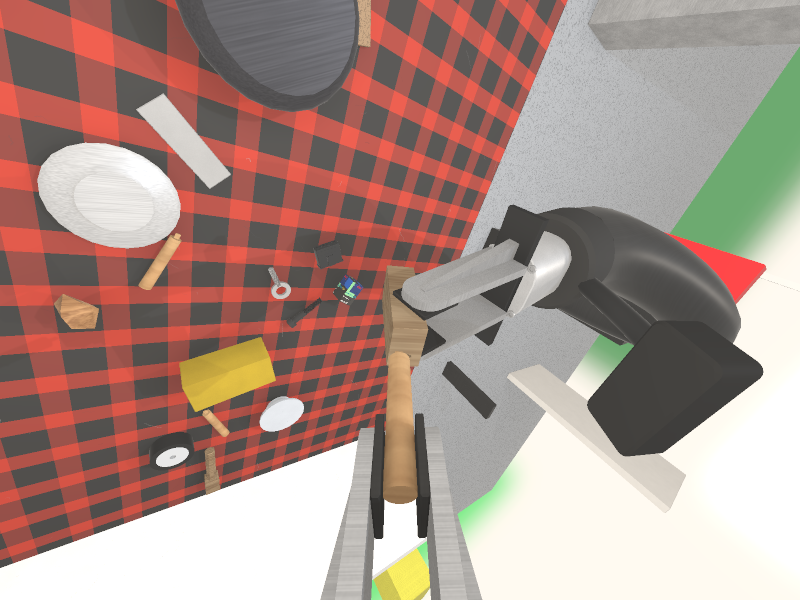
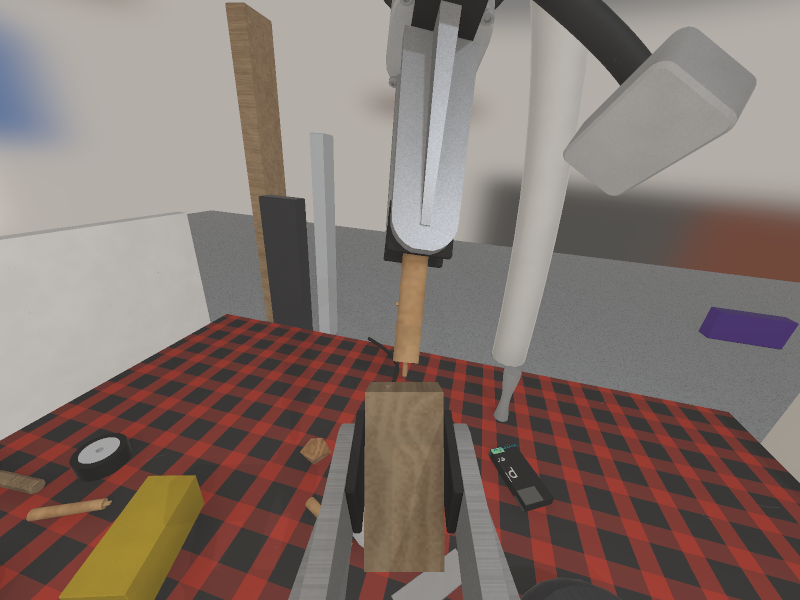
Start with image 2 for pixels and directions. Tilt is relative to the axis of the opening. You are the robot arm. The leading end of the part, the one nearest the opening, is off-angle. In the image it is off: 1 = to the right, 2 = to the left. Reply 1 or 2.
2
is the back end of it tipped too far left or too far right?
right
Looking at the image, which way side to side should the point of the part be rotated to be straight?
Right
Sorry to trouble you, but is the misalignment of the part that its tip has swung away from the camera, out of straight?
No
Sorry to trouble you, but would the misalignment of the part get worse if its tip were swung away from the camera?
No
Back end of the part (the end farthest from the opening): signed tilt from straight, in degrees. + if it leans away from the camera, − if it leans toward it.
5°
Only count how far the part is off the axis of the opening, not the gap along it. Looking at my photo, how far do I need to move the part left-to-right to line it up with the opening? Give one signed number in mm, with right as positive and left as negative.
-5.2 mm
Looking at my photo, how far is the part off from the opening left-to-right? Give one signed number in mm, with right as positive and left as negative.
+5.2 mm
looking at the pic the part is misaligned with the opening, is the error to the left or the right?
to the right
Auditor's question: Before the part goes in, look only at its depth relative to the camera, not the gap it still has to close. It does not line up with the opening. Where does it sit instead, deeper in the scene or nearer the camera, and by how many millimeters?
Deeper in the scene, 4.1 mm
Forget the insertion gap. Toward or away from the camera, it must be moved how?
Toward the camera
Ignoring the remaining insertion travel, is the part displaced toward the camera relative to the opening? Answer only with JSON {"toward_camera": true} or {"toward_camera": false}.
{"toward_camera": false}
